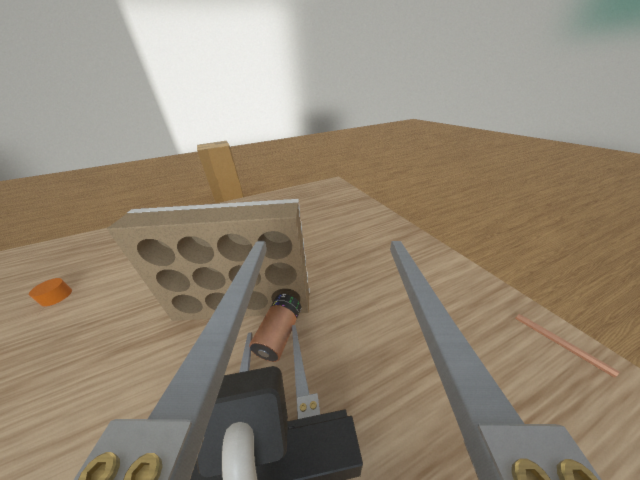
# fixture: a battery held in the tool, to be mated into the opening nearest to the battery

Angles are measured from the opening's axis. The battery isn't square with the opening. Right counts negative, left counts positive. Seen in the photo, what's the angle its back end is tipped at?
18°
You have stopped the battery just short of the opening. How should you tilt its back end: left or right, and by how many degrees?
Right, 18°
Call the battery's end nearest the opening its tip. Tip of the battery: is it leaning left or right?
Right.
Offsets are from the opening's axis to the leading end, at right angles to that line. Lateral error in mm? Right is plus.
3.4 mm
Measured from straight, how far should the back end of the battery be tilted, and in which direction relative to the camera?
5°, toward the camera
